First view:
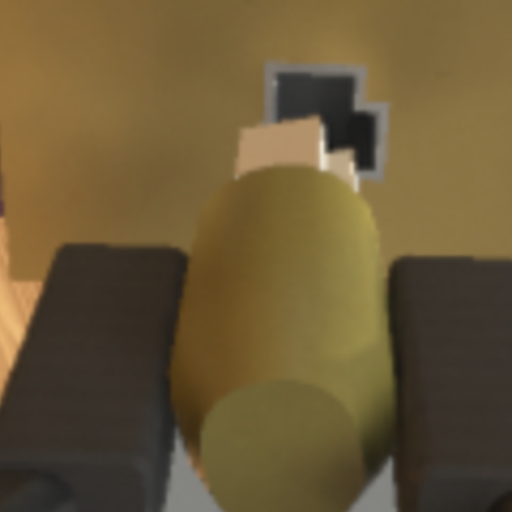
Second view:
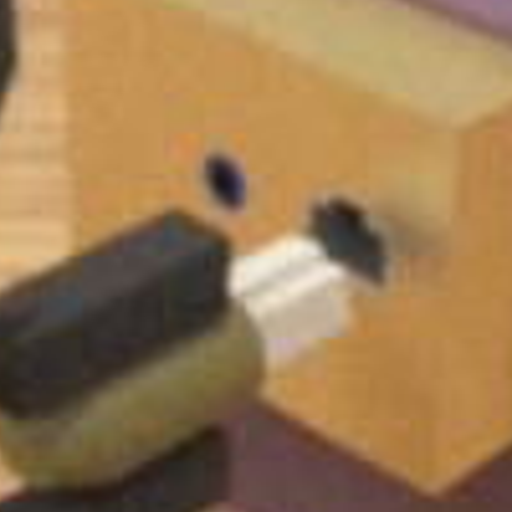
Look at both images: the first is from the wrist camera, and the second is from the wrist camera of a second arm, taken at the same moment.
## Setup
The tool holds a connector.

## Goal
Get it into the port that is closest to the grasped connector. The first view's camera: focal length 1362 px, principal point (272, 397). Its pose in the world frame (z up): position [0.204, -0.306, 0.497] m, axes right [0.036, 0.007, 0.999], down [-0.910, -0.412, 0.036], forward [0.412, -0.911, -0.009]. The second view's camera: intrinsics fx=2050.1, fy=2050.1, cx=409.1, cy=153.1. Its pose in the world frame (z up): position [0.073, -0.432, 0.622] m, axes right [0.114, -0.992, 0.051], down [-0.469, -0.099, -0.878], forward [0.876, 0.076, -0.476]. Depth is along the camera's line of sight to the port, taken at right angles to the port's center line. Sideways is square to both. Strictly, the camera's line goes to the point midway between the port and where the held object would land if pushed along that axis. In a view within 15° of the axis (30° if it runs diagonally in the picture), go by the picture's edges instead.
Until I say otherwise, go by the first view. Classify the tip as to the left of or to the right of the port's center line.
Left

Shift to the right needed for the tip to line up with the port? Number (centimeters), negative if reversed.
0.2

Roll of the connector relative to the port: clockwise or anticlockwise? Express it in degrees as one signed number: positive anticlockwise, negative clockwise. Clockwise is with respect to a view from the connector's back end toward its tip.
11

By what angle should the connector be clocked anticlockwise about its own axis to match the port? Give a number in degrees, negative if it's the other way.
-11
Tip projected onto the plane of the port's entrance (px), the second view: (355, 261)
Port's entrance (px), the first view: (312, 139)
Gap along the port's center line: 0.7 cm
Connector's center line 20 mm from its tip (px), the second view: (183, 354)
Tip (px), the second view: (311, 284)
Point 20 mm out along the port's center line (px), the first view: (312, 231)
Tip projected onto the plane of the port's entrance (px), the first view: (292, 154)
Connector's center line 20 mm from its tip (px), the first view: (288, 291)

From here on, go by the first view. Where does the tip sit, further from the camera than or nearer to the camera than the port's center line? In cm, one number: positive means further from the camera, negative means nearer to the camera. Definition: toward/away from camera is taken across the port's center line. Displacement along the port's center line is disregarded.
0.1

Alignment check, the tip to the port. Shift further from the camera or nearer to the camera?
Nearer
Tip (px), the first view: (291, 186)
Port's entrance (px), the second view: (346, 243)
